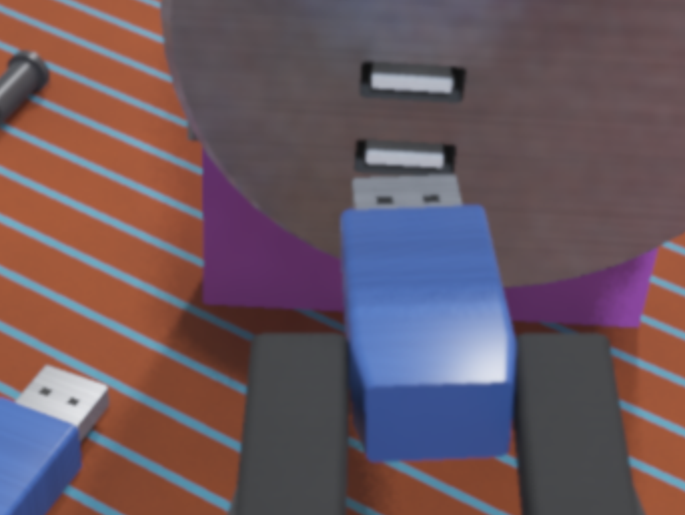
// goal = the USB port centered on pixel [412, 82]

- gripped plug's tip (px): (404, 192)
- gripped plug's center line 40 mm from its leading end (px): (435, 397)
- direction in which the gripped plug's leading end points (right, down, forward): [-0.06, -0.55, 0.84]
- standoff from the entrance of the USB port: 13.9 mm
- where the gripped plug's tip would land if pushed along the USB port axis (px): (403, 124)
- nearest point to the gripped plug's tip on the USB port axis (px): (413, 150)

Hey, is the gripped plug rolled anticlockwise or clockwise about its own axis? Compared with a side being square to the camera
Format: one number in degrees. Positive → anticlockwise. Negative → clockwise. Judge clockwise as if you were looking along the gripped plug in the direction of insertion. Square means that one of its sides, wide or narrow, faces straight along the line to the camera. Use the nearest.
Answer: -8

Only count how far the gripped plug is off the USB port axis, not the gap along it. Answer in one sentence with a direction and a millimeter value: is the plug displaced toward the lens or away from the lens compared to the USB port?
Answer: It is displaced 6.1 mm away from the lens.

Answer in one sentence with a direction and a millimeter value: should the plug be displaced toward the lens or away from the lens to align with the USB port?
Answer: It should be displaced 6.1 mm toward the lens.

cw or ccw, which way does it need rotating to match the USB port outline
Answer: cw

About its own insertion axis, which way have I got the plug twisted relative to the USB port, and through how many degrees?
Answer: Counterclockwise, through 4 degrees.

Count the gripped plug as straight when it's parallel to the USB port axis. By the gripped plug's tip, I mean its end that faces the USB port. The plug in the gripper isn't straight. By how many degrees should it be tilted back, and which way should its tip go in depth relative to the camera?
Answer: 8°, tip toward the camera

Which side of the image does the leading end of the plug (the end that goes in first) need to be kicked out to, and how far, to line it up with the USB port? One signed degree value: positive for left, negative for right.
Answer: -4°

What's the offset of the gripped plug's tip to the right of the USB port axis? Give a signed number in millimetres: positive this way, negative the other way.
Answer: -1.2

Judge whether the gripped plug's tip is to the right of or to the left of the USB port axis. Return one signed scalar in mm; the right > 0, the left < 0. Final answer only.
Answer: -1.2
